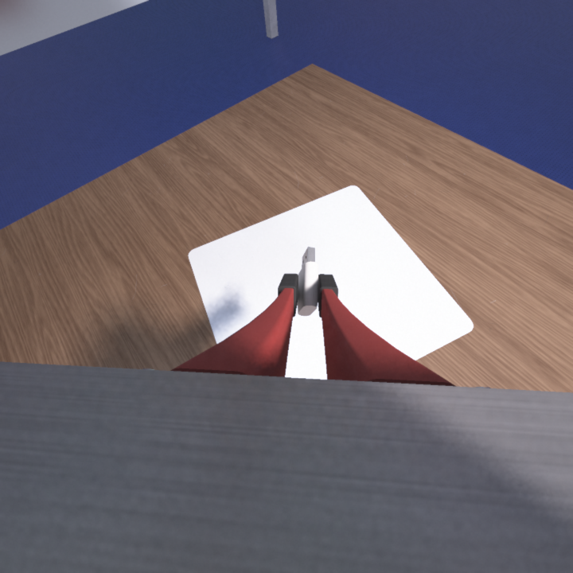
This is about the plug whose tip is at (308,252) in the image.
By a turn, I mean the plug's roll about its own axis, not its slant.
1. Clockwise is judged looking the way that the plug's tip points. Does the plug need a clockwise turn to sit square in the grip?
no

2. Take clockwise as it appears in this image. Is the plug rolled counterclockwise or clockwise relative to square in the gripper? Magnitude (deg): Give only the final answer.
clockwise, 18°
